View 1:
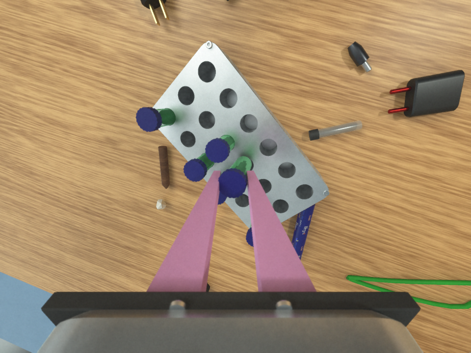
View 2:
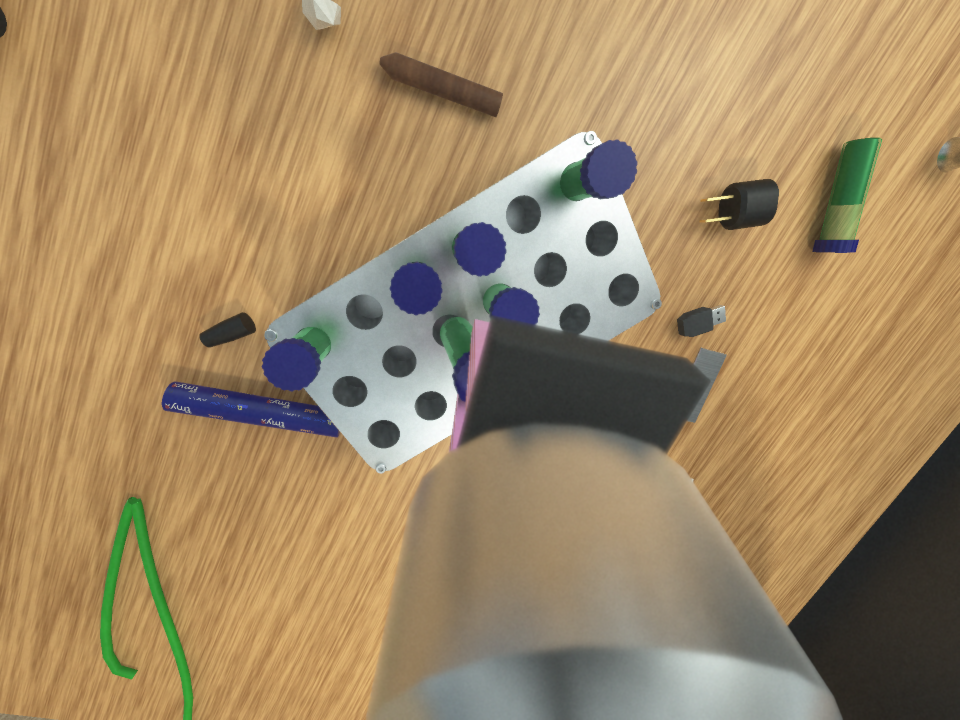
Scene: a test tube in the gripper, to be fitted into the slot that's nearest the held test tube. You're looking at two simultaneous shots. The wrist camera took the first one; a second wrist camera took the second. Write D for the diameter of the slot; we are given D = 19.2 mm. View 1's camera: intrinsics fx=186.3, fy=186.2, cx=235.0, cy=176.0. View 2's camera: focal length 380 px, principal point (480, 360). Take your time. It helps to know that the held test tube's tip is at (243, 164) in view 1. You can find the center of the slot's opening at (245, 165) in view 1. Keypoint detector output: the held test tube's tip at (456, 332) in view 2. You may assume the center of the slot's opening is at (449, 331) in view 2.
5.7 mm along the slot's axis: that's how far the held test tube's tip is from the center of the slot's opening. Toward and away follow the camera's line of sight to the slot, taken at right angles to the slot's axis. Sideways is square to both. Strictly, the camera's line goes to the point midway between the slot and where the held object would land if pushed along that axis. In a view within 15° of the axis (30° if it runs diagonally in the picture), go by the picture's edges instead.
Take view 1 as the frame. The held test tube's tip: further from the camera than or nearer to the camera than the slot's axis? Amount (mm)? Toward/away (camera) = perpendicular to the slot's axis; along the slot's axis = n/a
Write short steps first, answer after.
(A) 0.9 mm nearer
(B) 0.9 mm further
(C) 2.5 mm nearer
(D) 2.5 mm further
View 1: tip at (243, 164), slot at (245, 165)
View 2: tip at (456, 332), slot at (449, 331)
Let g be the gap along the axis, d the offset away from view 1's camera, and s the offset to the right in view 1
s ≈ -2.5 mm
In view 1 it looks -0.4 mm out along the axis: 0.34 g + 0.94 d + 0.02 s = -0.4
In view 2 it looks 1.8 mm out along the axis: 0.24 g - 0.77 d + 0.59 s = 1.8
Solving: g = 5.8 mm, d = -2.5 mm
=> C
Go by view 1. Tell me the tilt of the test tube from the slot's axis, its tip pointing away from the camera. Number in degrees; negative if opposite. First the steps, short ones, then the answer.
Tip at (243, 164)
50 mm back along its center line: (235, 177)
If it were straight, that would be at (234, 181)
The difference has a component of 4.0 px nearer to the camera
At about 1.03 px/mm, that's 4.0 / 1.03 = 3.9 mm
Its back end leans asin(3.9 / 50) = 4° that way, so its tip points further from the camera
=> 4
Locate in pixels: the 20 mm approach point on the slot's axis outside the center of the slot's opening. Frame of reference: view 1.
(242, 171)
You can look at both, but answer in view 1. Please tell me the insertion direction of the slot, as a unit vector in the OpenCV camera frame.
[0.20, -0.36, 0.91]
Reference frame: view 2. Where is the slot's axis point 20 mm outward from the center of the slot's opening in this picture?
(452, 340)
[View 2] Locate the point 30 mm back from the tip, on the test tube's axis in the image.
(466, 349)
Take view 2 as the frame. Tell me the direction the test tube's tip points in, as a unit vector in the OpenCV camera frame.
[-0.21, -0.34, 0.92]
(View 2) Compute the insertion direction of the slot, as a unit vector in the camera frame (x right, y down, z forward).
[-0.15, -0.30, 0.94]
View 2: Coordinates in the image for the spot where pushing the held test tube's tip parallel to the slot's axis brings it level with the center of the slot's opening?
(455, 330)
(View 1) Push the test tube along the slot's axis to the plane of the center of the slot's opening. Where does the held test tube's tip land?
(244, 162)
